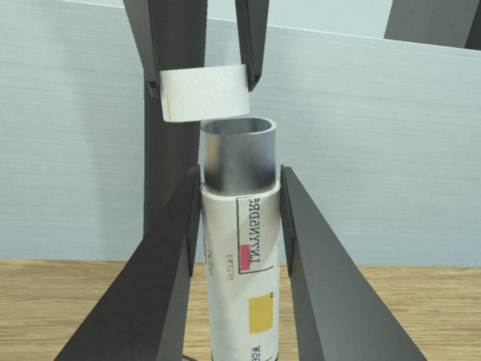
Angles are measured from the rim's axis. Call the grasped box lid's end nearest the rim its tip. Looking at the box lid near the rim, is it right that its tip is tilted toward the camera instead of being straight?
Yes

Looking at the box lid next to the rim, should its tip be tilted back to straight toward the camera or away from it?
Its tip should be tilted back away from the camera.

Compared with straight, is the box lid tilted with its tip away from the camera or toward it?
It's tilted with its tip toward the camera.

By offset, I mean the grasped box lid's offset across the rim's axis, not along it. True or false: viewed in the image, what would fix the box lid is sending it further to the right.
True

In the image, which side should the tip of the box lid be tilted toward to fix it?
Left

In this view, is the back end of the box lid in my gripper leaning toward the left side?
Yes
